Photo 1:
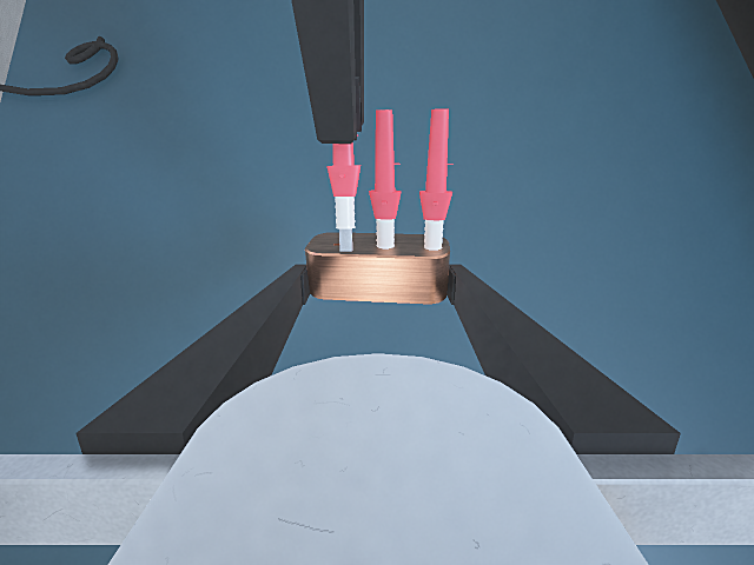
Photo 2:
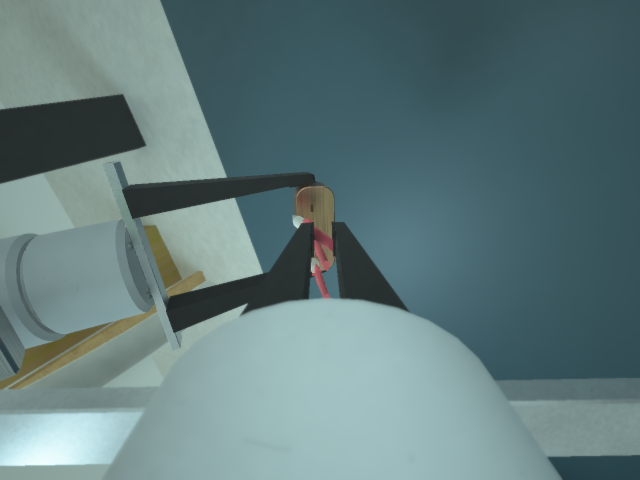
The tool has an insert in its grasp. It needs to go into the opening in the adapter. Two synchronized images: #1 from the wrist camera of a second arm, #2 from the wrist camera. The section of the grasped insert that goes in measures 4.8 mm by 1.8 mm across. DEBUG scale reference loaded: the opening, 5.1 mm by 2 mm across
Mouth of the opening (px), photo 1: (339, 244)
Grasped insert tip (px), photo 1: (346, 251)
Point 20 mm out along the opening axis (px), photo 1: (336, 198)
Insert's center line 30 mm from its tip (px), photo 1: (343, 171)
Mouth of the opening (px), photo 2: (312, 208)
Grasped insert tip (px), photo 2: (293, 218)
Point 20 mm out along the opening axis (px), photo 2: (316, 215)
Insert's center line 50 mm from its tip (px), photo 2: (322, 238)
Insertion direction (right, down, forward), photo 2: [-0.16, -0.31, 0.94]
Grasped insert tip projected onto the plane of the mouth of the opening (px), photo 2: (293, 217)
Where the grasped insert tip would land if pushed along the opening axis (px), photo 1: (346, 257)
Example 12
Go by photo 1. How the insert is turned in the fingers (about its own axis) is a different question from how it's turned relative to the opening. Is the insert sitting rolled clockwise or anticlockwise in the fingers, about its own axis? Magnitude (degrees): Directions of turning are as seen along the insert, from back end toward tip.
Unclear from this view: somewhere between 13.0° clockwise and 20.0° anticlockwise. A closer look or another angle would help.
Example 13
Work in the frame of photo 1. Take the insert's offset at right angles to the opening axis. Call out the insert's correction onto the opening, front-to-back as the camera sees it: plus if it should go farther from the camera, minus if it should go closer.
+13.6 mm
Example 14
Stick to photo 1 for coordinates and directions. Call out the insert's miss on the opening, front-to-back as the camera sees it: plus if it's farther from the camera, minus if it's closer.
-13.6 mm
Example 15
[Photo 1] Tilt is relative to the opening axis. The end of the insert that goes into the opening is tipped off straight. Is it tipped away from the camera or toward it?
toward
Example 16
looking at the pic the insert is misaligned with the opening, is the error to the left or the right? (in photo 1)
to the right
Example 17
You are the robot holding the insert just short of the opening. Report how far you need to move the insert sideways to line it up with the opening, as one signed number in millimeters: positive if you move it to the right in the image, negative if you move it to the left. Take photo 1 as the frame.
-2.6 mm
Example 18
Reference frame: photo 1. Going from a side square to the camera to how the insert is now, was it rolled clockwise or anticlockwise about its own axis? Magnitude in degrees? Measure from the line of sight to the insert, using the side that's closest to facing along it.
Hard to tell from this view: somewhere between 48.0° clockwise and 4.0° clockwise. I'd look again from closer, or from another side.
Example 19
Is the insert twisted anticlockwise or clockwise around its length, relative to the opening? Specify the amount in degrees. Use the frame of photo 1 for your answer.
Unclear from this view: somewhere between 24.0° clockwise and 8.0° anticlockwise. A closer look or another angle would help.
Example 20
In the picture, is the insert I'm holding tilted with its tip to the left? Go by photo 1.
Yes
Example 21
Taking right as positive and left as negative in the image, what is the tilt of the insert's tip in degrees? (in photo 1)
-1.9°
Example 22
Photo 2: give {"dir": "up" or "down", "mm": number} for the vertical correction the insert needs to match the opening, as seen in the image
{"dir": "up", "mm": 6.0}
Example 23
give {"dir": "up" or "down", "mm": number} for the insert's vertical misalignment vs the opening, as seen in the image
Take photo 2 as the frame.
{"dir": "down", "mm": 6.0}
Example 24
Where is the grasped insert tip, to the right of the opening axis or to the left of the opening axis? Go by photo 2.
Left
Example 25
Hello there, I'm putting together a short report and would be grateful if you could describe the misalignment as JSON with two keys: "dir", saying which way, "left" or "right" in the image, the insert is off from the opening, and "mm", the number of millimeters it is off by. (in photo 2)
{"dir": "left", "mm": 12.6}
